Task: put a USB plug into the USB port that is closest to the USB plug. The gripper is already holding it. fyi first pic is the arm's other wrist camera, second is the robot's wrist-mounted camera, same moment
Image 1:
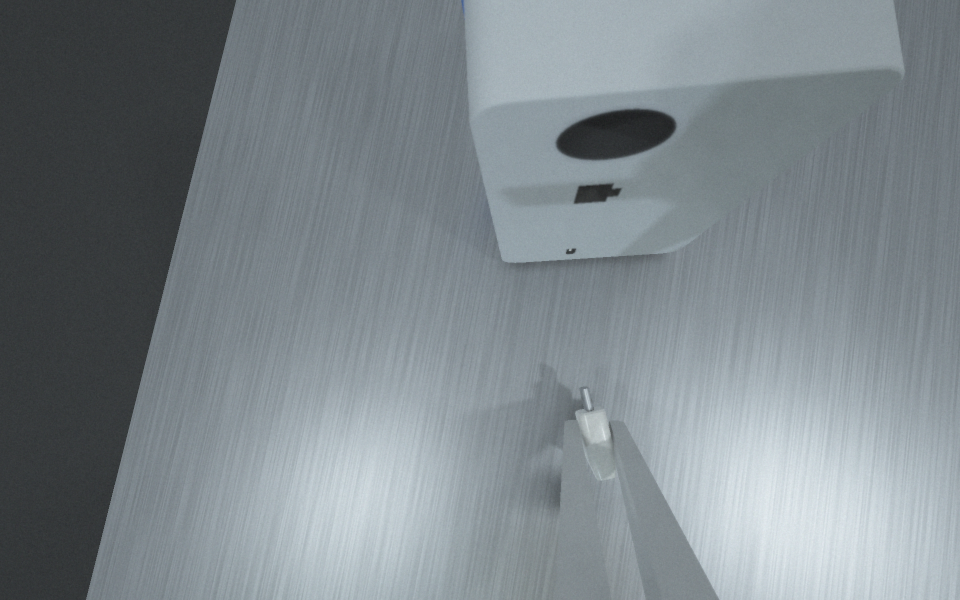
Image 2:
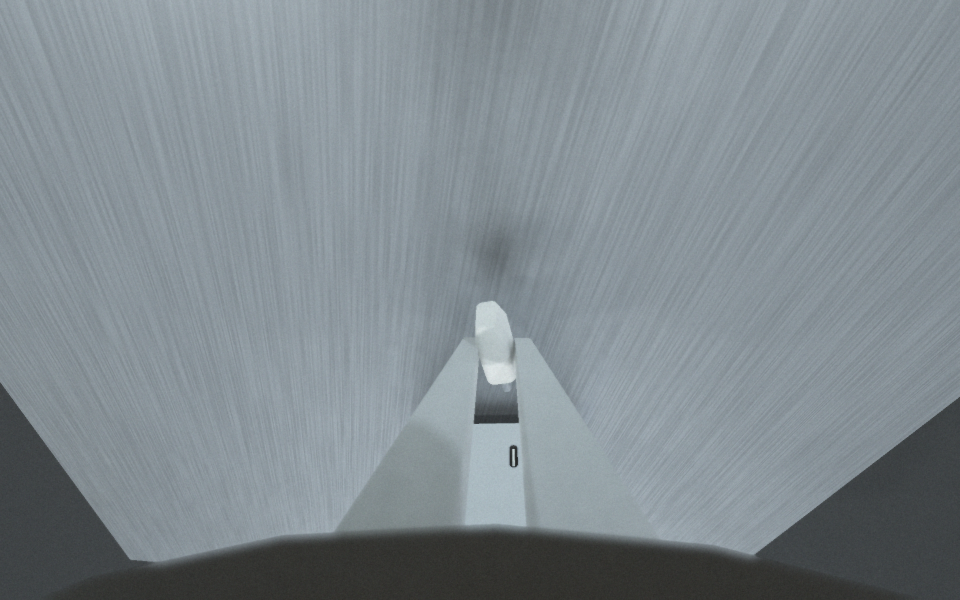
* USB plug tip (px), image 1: (583, 387)
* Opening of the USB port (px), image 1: (570, 251)
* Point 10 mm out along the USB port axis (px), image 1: (573, 281)
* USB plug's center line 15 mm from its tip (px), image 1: (595, 436)
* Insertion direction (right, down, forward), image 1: [-0.05, -0.99, 0.13]
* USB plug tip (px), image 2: (507, 380)
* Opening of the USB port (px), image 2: (513, 456)
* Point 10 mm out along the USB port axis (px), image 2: (512, 440)
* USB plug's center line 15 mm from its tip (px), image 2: (496, 346)
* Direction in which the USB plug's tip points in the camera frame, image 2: [0.23, 0.72, 0.65]
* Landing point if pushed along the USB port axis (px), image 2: (511, 461)
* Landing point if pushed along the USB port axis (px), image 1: (573, 249)
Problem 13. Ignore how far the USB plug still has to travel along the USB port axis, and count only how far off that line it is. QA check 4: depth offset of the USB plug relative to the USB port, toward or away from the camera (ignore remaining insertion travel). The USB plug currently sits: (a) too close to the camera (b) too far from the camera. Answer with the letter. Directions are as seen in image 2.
a
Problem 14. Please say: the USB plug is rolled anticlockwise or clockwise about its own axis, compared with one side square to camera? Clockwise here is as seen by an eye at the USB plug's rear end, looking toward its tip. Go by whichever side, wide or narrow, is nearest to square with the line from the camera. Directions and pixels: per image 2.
Clockwise
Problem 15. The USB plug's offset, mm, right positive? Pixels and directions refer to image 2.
-0.9 mm
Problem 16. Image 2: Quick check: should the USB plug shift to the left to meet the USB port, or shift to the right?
It should shift to the right.
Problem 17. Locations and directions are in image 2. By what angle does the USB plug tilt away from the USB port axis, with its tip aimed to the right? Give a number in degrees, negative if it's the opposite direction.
9
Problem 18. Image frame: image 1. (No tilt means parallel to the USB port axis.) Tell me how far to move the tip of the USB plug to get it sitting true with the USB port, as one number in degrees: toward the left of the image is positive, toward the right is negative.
-9°
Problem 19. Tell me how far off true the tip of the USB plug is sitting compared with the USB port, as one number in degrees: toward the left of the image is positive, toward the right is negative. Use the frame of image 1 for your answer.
9°
